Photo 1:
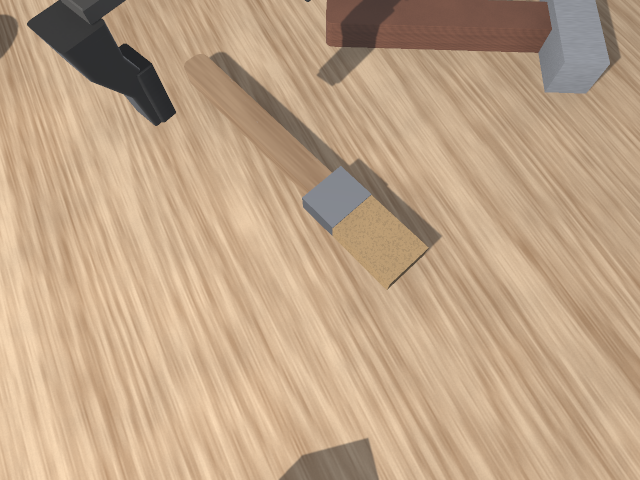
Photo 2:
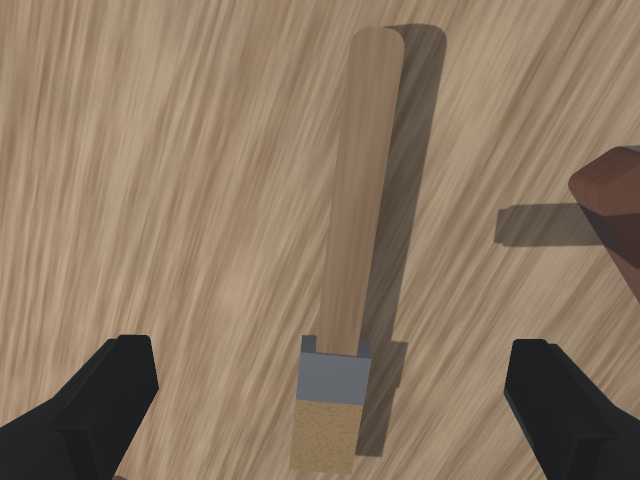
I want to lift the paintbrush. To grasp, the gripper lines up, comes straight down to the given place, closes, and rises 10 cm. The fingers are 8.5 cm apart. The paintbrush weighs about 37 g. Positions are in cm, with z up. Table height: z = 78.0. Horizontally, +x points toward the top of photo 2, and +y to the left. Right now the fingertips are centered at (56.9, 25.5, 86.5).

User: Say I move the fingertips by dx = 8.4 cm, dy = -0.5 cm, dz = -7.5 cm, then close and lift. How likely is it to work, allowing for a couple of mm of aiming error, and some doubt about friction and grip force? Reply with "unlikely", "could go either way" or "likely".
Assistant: unlikely

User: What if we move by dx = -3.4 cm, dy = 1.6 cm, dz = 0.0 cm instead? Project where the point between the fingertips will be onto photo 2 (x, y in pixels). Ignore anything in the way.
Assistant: (270, 467)

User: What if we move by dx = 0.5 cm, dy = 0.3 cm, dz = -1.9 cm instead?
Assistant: (319, 307)

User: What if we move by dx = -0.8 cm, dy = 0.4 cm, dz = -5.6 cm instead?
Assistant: (318, 285)

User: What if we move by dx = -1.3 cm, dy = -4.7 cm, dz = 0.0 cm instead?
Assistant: (515, 410)
